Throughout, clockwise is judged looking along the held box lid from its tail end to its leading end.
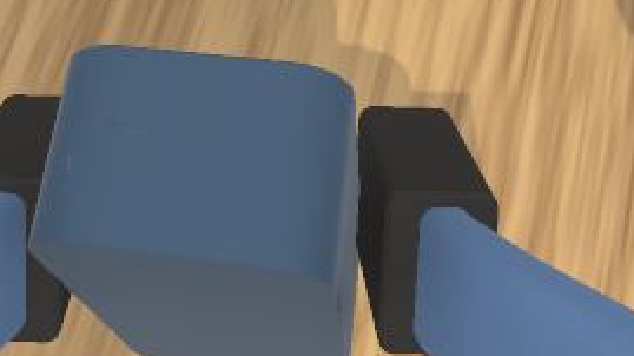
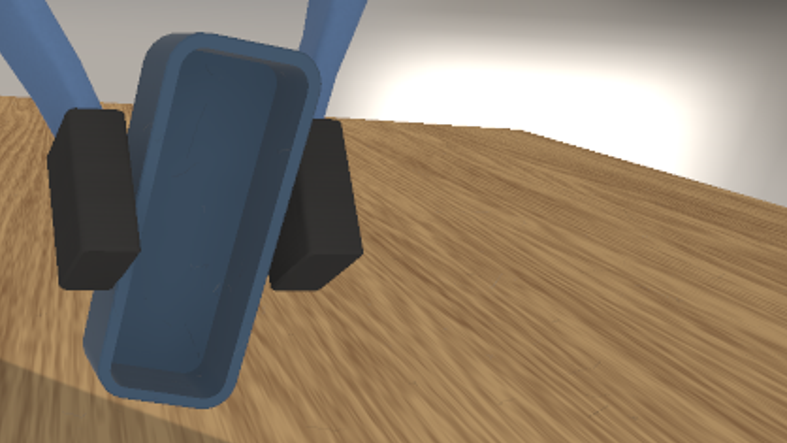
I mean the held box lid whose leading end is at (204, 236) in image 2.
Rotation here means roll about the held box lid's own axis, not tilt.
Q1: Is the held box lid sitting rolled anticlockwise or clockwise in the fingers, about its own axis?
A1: anticlockwise
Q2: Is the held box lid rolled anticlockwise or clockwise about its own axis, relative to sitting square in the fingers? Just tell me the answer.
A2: anticlockwise
